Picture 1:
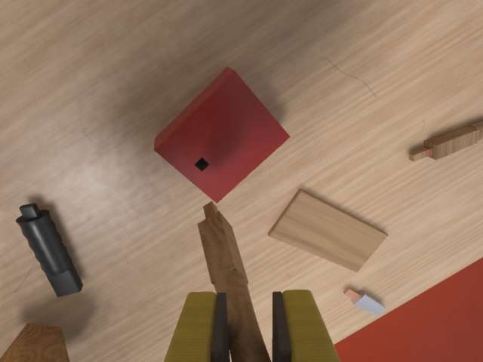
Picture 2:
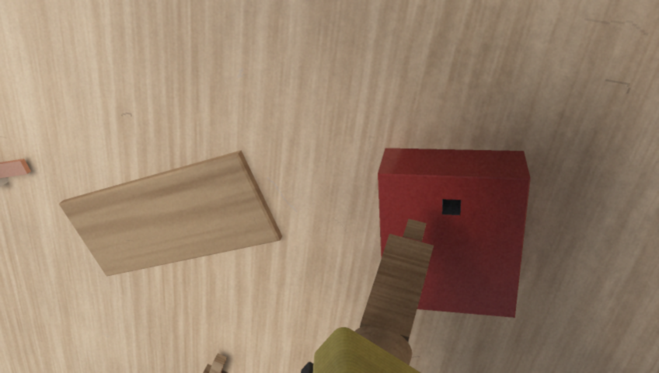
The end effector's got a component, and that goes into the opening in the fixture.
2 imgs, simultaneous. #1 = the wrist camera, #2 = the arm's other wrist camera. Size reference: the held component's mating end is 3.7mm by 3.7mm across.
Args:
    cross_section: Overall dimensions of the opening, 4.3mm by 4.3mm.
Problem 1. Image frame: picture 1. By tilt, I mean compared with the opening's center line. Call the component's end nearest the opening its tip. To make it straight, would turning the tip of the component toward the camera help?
No

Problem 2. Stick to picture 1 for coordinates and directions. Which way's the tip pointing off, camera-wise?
Toward the camera.

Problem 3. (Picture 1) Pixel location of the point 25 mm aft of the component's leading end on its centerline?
(223,255)

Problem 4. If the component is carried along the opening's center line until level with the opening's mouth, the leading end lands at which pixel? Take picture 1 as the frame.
(204,184)

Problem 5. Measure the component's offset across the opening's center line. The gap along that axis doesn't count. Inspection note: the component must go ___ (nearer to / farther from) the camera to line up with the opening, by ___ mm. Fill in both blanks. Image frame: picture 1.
Nearer to, 9.0 mm

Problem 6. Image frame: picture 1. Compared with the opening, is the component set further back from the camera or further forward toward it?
Further back

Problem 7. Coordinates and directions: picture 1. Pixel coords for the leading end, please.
(210,206)

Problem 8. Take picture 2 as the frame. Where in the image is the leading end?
(415,228)

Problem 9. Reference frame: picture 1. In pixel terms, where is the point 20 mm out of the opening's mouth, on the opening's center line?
(208,186)

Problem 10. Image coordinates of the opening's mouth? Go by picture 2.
(451,207)

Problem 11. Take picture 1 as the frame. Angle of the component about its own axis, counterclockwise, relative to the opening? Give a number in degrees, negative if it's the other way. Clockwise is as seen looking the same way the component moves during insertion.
-11

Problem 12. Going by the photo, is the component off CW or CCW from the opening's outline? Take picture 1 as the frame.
It's off 11° CW.

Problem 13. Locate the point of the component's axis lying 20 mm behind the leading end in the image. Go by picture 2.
(398,286)

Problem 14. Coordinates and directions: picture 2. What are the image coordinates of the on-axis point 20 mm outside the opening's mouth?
(449,257)

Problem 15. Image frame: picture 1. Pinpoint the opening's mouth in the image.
(201,164)

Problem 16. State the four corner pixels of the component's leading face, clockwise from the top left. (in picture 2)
(408,218), (426,222), (422,237), (405,233)

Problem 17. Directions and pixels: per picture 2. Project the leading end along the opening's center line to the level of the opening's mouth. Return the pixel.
(421,185)

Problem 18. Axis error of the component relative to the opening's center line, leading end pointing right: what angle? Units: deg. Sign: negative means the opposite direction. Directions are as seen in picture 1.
0

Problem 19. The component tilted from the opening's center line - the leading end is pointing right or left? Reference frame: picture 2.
right

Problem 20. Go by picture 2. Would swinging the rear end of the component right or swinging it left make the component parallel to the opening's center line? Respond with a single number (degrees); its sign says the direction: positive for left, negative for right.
-4
